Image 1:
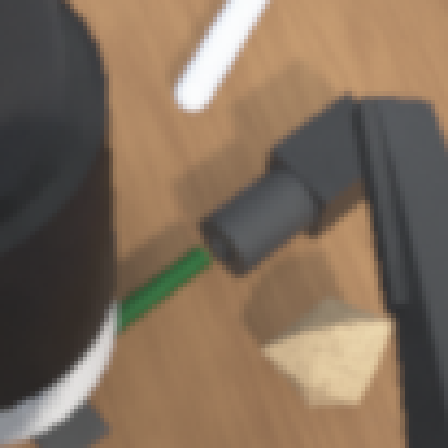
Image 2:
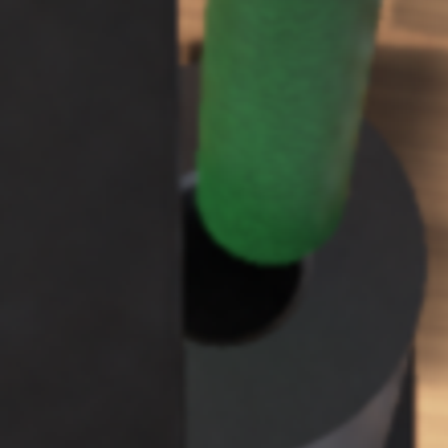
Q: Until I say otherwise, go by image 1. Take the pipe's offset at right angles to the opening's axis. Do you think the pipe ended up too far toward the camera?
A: No
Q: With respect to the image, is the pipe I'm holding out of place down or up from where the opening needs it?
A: up
